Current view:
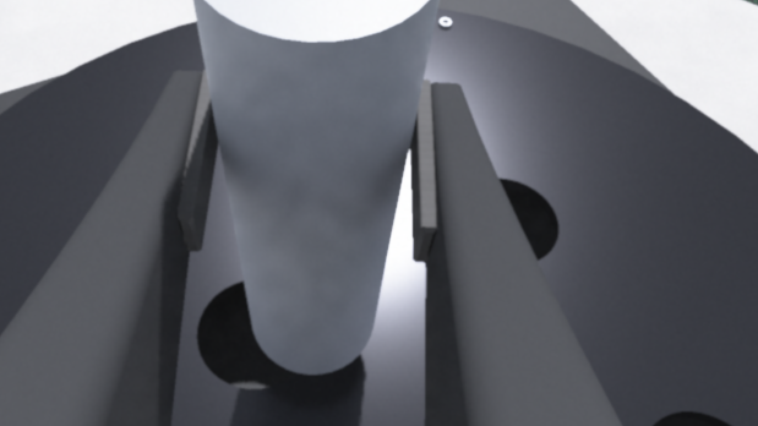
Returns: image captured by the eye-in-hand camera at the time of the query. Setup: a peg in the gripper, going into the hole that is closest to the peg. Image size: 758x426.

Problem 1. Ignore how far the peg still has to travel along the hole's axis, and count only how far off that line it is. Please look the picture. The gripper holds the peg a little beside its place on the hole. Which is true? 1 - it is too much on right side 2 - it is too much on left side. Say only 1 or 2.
1

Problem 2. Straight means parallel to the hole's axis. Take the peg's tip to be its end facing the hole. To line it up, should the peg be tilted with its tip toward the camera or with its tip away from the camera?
Tilt it 4° with its tip toward the camera.

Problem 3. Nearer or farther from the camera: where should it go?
farther

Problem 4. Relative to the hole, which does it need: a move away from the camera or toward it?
away

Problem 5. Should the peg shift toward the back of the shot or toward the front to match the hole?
Toward the back
